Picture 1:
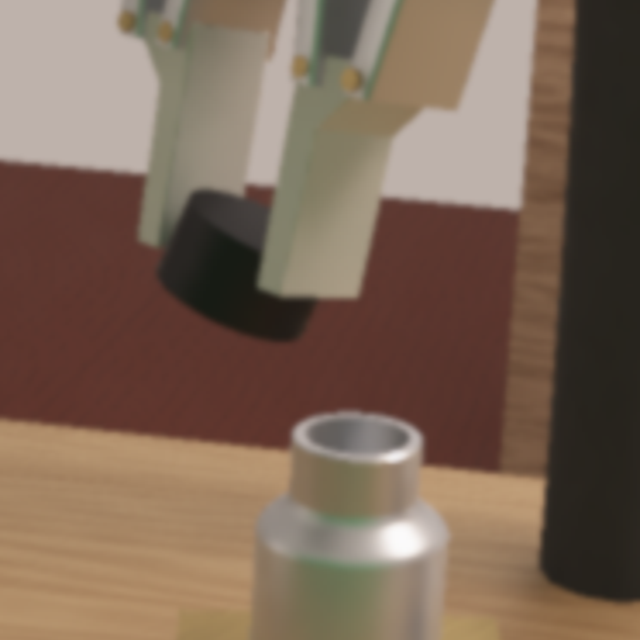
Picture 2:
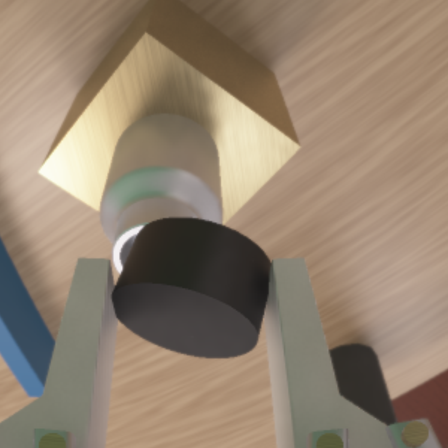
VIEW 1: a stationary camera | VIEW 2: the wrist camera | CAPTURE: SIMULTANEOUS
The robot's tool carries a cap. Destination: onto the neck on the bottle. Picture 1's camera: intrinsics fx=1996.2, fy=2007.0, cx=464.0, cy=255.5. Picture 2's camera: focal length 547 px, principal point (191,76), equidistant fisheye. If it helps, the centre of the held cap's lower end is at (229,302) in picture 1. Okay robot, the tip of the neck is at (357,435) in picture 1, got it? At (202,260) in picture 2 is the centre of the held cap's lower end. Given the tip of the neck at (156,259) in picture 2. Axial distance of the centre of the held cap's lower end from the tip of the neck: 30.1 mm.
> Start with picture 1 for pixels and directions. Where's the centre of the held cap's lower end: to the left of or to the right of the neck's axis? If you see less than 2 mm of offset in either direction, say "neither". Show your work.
Leading end at (229,302), neck at (357,435)
Gap along the axis ≈ 30.1 mm
Pushed straight on, it lands at (224,439)
Its miss has a component of 133.1 px to the left
Scale that way ≈ 4.7 px/mm
Offset = 133.1 / 4.7 = 28.3 mm
Answer: left
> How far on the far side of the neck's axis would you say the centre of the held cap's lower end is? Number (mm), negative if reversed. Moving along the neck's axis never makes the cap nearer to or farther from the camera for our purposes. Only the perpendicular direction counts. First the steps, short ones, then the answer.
Picture 1: leading end at (229,302), neck at (357,435)
Picture 2: leading end at (202,260), neck at (156,259)
Let g be the gap along the axis, d the offset away from picture 1's camera, and s the offset to the right in picture 1
s ≈ -28.3 mm
In picture 1 it looks 25.9 mm out along the axis: 0.94 g + 0.35 d + 0.01 s = 25.9
In picture 2 it looks 10.7 mm across the axis (right is positive): 0.84 d - 0.55 s = 10.7
Solving: g = 30.0 mm, d = -5.8 mm
Answer: -5.8
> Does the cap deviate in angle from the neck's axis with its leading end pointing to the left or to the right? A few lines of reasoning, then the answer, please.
Leading end at (229,302)
10 mm back along its center line: (249,260)
If it were straight, that would be at (231,255)
The difference has a component of 18.1 px to the right
At about 4.88 px/mm, that's 18.1 / 4.88 = 3.7 mm
Its tail end leans asin(3.7 / 10) = 22° that way, so its leading end points to the left
Answer: left
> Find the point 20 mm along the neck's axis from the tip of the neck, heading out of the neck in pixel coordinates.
(362,346)
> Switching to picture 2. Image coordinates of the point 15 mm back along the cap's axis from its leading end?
(185,315)
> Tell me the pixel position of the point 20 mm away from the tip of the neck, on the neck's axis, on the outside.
(152,305)
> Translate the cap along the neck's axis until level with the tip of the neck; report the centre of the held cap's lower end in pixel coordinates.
(201,190)
